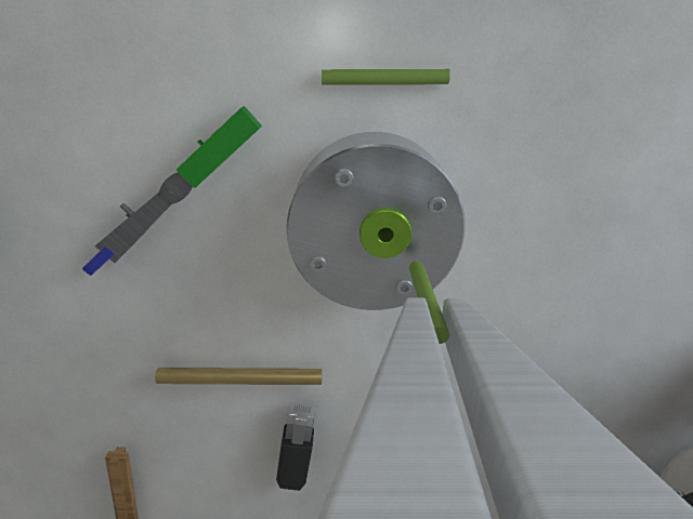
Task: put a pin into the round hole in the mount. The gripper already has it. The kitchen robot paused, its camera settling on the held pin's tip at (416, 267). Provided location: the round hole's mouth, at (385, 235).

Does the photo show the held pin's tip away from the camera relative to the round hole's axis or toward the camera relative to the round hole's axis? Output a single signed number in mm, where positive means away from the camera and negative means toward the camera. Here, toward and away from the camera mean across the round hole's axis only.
11.6
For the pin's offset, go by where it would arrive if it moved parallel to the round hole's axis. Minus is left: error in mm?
7.0 mm
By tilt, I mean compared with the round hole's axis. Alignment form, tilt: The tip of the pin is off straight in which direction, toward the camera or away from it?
The tip is off straight by 3° away from the camera.
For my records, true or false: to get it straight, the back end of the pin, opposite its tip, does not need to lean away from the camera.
False
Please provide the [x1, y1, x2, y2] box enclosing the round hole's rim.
[377, 227, 393, 242]
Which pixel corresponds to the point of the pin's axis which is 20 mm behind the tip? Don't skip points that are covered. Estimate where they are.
(425, 294)
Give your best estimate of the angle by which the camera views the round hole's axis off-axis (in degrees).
22°
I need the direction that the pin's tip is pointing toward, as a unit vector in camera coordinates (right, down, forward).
[0.00, -0.38, 0.93]
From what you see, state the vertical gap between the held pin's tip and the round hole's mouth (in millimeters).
5.4 mm
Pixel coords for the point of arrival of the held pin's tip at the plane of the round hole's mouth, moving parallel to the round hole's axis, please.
(414, 260)
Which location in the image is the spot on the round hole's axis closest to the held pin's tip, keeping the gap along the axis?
(387, 241)
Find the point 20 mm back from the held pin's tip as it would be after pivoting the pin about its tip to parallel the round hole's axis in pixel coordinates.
(425, 297)
